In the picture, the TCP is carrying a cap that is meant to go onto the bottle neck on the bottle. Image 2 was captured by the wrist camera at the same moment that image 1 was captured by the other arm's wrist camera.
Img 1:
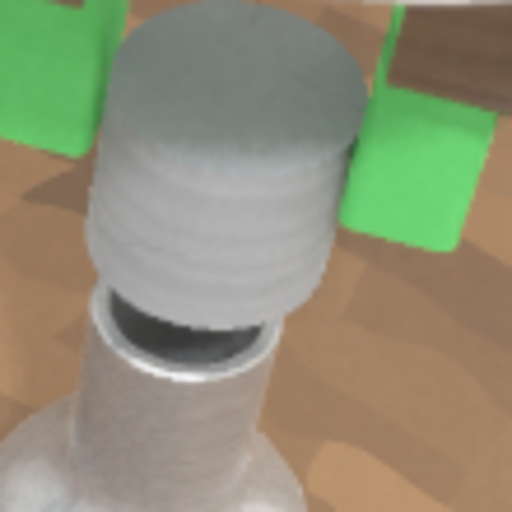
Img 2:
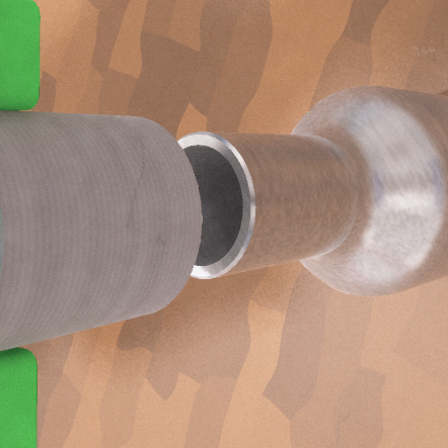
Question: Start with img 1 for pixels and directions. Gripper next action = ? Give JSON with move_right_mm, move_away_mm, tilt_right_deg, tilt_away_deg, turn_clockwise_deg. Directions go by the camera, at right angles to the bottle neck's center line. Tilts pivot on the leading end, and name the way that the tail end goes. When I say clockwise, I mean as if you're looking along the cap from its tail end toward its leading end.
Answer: {"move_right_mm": -0.5, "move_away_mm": 0.0, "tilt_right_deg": 0, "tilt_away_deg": 0, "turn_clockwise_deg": 0}
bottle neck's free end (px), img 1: [187, 305]
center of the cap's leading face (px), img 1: [205, 242]
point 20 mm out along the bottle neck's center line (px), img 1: [220, 141]
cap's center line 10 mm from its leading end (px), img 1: [223, 158]
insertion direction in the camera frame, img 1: [-0.02, 0.61, 0.79]
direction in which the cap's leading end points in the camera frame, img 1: [-0.02, 0.61, 0.79]
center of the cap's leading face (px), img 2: [133, 215]
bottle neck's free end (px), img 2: [198, 205]
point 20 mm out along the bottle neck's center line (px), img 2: [11, 221]
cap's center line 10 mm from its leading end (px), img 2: [33, 225]
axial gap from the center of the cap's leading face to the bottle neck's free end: 8.2 mm
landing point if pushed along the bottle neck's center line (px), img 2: [198, 209]
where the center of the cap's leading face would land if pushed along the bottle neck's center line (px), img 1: [192, 306]
